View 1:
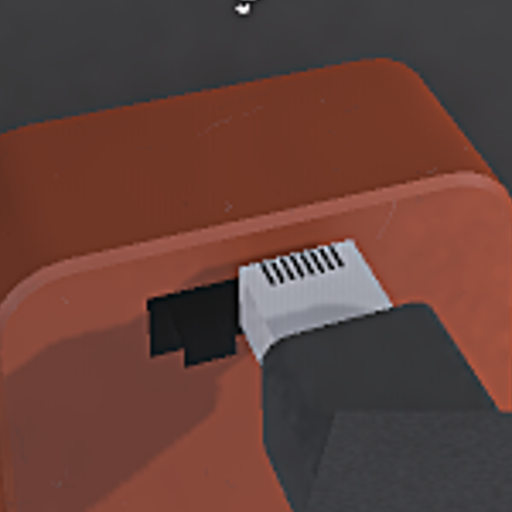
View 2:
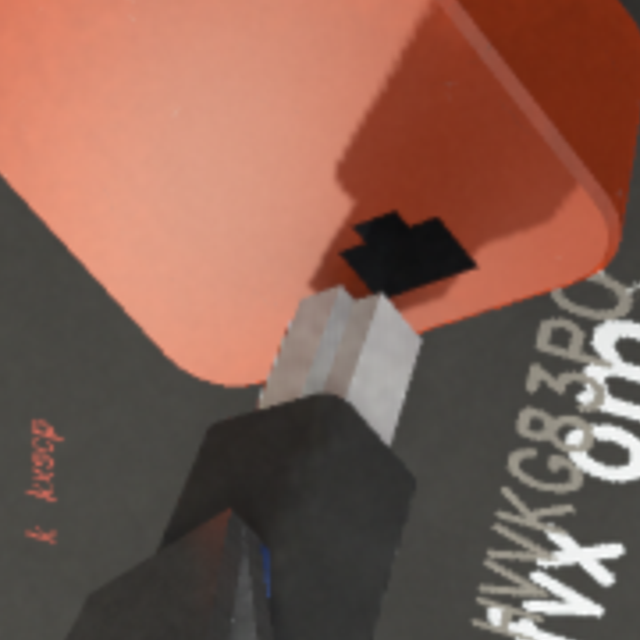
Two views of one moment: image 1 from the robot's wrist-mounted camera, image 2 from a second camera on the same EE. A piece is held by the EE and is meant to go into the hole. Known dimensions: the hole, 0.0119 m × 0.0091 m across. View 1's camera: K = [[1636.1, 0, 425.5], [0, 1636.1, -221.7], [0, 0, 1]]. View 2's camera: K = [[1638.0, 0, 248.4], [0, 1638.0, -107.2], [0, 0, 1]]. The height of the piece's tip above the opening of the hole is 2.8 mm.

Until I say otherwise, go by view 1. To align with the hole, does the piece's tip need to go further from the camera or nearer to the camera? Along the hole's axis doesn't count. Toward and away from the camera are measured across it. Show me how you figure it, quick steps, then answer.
View 1: tip at (295, 280), hole at (208, 314)
View 2: tip at (354, 329), hole at (407, 259)
Let g be the gap along the axis, d the offset away from view 1's camera, and s the offset to the right in view 1
s ≈ 8.9 mm
In view 1 it looks 0.8 mm out along the axis: 0.63 g + 0.78 d - 0.03 s = 0.8
In view 2 it looks 7.8 mm out along the axis: 0.73 g - 0.28 d + 0.63 s = 7.8
Solving: g = 2.7 mm, d = -0.8 mm
Answer: further
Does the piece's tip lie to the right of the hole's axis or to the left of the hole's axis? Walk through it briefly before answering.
Tip at (295, 280), hole at (208, 314)
Gap along the axis ≈ 2.8 mm
Pushed straight in, it lands at (287, 264)
Its miss has a component of 92.5 px to the right
Scale that way ≈ 10.36 px/mm
Offset = 92.5 / 10.36 = 8.9 mm
Answer: right
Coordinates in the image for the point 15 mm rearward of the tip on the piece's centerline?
(348, 377)
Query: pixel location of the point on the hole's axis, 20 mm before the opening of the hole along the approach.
(265, 450)
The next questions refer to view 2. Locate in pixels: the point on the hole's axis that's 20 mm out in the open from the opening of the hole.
(357, 426)
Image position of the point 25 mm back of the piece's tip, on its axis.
(278, 549)
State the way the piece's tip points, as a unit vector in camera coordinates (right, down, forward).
[0.31, -0.53, 0.79]
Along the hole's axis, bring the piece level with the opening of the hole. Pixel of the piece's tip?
(361, 308)
